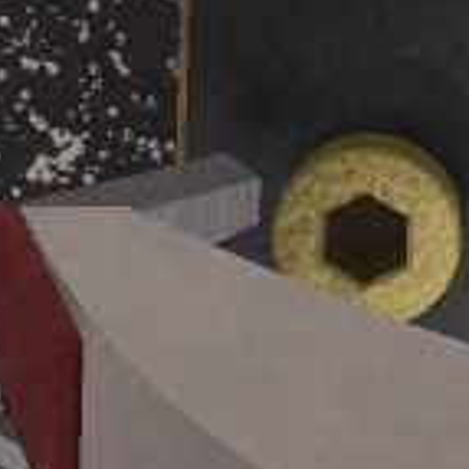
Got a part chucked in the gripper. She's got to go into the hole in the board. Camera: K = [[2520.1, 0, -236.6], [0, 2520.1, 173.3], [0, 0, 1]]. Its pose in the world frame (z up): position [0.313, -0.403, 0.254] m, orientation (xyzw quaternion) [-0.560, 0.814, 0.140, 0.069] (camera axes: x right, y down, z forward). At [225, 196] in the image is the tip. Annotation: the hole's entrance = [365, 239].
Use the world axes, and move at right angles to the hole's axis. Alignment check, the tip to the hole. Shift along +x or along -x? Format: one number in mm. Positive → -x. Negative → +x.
+8.8
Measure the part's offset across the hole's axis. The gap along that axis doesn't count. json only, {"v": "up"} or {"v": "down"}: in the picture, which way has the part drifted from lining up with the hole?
{"v": "up"}
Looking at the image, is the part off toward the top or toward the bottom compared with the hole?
It's off toward the top of the image.
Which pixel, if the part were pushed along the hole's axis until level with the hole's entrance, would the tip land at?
[242, 167]
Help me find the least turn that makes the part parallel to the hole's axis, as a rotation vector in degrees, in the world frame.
[14, -8, 0]
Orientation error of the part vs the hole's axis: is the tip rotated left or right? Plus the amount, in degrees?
right, 16°
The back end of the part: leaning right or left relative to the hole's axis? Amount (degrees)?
left, 16°
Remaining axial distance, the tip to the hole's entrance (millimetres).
Can't tell exactly from nearly end-on: probably 0 to 18 mm. A side view would help.
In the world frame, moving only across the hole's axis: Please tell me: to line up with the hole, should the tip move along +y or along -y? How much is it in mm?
-y, 7.2 mm
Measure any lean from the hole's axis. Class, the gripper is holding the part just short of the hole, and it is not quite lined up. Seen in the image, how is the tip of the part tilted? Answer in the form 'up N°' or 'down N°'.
down 2°
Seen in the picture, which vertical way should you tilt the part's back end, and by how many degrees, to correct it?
Down, 2°
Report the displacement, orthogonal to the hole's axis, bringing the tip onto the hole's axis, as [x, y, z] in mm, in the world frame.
[-8.8, -7.2, 0.0]
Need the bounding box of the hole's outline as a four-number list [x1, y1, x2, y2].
[322, 195, 408, 283]
